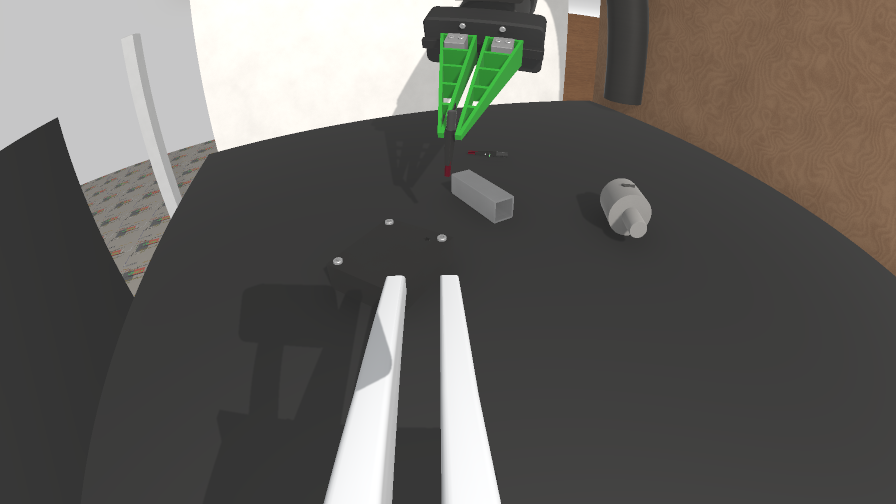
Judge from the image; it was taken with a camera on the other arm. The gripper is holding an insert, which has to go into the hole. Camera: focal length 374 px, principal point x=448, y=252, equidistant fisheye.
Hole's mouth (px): x=427, y=239

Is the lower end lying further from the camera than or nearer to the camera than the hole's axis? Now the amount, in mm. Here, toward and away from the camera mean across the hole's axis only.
Further, 30.8 mm

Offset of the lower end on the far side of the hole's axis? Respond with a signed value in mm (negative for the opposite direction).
30.8

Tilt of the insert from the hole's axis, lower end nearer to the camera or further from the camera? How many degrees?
Nearer, 4°

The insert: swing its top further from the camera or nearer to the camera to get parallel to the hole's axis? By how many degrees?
Nearer, 4°
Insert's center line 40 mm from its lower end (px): x=451, y=119
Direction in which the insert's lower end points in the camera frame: [-0.07, 0.85, 0.52]

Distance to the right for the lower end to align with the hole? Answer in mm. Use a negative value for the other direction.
-15.2

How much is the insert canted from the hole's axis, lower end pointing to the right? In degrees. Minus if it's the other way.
-5
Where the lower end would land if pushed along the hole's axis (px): x=448, y=214

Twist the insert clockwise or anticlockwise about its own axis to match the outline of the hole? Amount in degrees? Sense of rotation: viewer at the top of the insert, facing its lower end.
Hard to tell from this view: probably between 39° clockwise and 27° anticlockwise. A closer look or another angle would help.
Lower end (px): x=447, y=176
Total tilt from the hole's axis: 6°
